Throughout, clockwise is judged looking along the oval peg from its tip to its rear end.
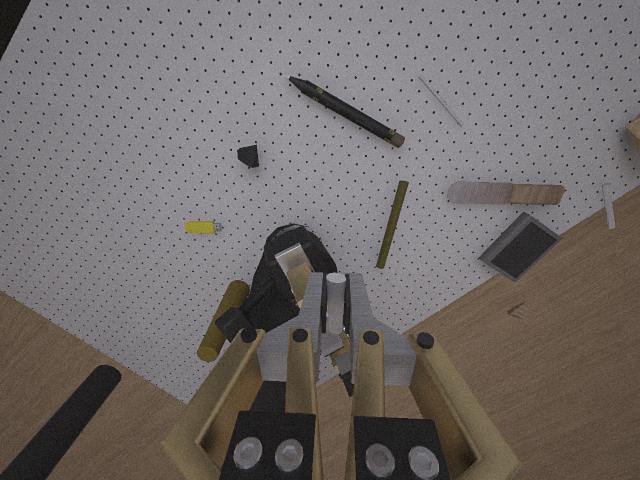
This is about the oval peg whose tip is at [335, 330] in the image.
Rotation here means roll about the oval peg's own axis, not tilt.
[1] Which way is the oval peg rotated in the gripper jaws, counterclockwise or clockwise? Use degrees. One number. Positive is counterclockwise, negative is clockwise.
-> 7
